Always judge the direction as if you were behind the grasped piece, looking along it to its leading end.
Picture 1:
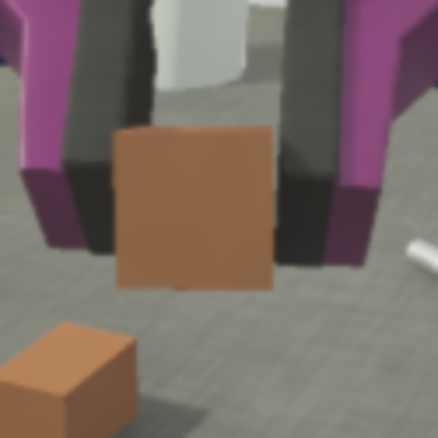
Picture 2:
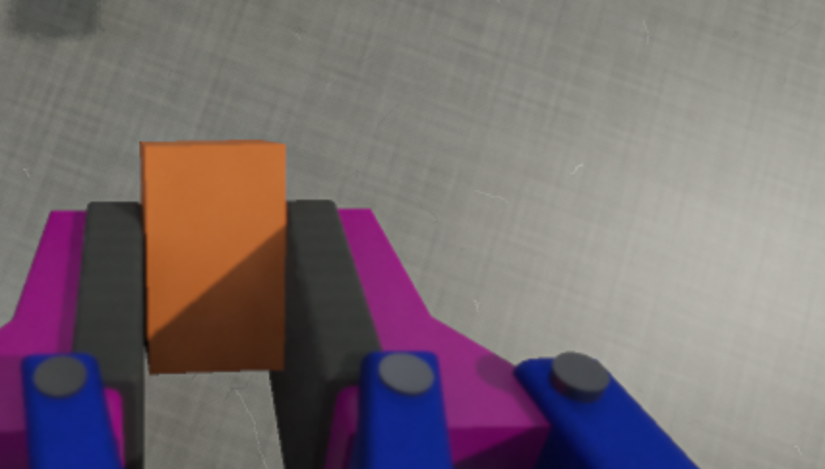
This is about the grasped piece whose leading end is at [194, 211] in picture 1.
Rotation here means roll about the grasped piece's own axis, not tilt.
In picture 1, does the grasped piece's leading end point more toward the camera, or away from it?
toward

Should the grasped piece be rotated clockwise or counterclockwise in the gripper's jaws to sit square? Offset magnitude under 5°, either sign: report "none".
none
